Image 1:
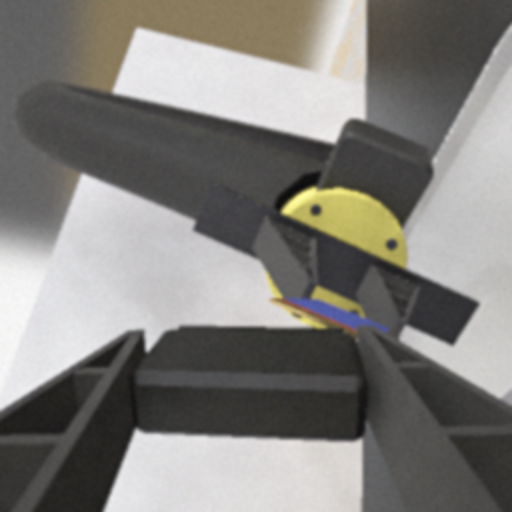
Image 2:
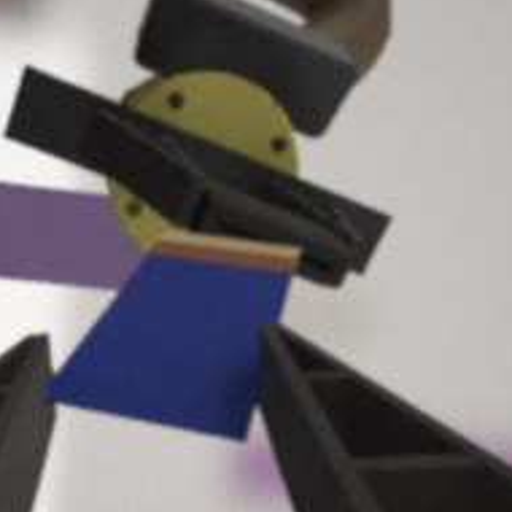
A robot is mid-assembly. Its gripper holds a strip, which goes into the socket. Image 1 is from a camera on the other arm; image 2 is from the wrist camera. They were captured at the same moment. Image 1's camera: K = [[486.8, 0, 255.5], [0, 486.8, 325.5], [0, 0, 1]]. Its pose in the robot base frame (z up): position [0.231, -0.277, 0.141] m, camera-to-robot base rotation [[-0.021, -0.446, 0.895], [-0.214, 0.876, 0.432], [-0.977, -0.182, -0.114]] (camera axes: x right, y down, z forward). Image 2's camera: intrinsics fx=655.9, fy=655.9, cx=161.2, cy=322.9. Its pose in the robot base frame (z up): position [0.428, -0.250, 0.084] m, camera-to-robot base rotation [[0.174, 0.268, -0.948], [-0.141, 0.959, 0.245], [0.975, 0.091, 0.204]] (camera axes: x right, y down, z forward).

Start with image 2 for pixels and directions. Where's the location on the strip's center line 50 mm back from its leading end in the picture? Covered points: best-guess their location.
(139, 415)
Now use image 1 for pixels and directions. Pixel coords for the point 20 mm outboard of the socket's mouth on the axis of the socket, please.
(268, 310)
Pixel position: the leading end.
(319, 321)
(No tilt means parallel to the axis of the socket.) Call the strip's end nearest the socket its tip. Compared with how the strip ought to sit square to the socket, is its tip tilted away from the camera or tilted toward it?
Toward it
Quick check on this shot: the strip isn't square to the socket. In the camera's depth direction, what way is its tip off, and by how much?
Toward the camera, 15.5°
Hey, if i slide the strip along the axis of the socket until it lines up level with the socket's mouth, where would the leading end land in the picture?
(321, 346)
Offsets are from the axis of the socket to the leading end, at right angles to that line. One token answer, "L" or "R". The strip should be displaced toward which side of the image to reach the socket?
L
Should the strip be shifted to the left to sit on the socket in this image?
Yes
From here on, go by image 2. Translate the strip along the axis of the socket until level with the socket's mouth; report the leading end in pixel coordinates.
(222, 226)
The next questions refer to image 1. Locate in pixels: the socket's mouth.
(260, 344)
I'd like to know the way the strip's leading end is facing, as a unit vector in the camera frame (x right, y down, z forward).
[-0.31, 0.06, -0.95]
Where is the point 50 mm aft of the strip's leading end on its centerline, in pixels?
(351, 313)
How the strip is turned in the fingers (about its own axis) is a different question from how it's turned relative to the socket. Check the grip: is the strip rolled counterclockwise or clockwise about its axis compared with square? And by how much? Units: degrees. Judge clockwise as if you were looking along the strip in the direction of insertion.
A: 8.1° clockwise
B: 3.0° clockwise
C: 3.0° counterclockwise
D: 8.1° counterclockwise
B
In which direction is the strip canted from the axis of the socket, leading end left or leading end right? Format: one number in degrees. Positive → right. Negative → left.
-13.8
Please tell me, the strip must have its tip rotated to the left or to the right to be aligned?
To the right.
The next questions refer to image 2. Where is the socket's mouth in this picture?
(274, 246)
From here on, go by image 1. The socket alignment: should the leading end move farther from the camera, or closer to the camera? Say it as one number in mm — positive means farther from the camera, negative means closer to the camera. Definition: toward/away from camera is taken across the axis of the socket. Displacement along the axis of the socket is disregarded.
+0.6
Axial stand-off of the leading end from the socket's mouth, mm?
13.6 mm
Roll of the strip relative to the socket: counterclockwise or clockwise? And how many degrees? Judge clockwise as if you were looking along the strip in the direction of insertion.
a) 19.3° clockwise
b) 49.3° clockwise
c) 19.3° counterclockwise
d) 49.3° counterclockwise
c
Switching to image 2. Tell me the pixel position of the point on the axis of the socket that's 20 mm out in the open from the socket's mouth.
(297, 273)
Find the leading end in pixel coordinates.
(231, 241)
